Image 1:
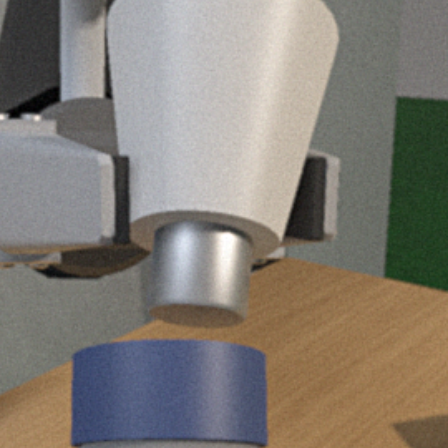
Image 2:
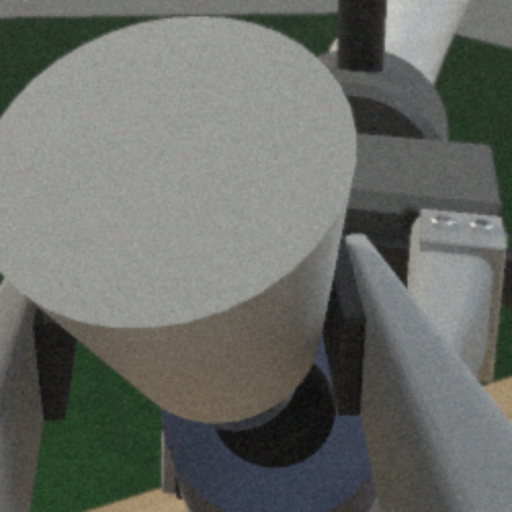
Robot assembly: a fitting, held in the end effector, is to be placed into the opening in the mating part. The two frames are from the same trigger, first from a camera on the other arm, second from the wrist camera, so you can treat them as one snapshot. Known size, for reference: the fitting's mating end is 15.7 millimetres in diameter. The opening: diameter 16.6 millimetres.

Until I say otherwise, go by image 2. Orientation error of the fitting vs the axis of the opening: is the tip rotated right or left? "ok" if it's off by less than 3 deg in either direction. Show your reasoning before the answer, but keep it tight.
Tip at (238, 374)
30 mm back along its center line: (193, 246)
If it were straight, that would be at (218, 247)
The difference has a component of 24.7 px left
At about 9.18 px/mm, that's 24.7 / 9.18 = 2.7 mm
Its rear end leans asin(2.7 / 30) = 5° that way, so its tip points right
Answer: right
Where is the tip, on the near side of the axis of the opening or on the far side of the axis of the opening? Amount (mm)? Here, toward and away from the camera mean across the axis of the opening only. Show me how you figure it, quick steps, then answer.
Image 2: tip at (238, 374), opening at (272, 405)
Image 1: tip at (196, 316), opening at (169, 358)
Let g be the gap along the axis, d the offset away from image 2's camera, and s the offset to the right in image 2
s ≈ -3.9 mm
In image 2 it looks 4.2 mm out along the axis: 0.41 g + 0.91 d + 0.03 s = 4.2
In image 1 it looks 6.6 mm out along the axis: 0.98 g + 0.18 d + 0.05 s = 6.6
Solving: g = 6.6 mm, d = 1.8 mm
Answer: far side, 1.8 mm
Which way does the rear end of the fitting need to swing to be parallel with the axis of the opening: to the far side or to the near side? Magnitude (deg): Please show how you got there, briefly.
If it were straight, the fitting would be seen about 26° from end-on
It's seen about 28° from end-on
Its rear end leans 28 - 26 = 2° to the far side, so its tip points to the near side
Answer: near side, 2 deg
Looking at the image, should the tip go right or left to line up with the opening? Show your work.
Tip at (238, 374), opening at (272, 405)
Gap along the axis ≈ 6.6 mm
Pushed straight in, it lands at (242, 396)
Its miss has a component of 29.5 px left
Scale that way ≈ 7.47 px/mm
Offset = 29.5 / 7.47 = 3.9 mm
Answer: right
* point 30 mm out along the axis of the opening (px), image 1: (169, 175)
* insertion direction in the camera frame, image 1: [0.00, 0.99, -0.14]
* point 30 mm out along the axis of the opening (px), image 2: (260, 288)
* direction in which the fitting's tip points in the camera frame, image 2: [0.21, 0.68, 0.70]
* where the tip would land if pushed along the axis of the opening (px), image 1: (196, 358)
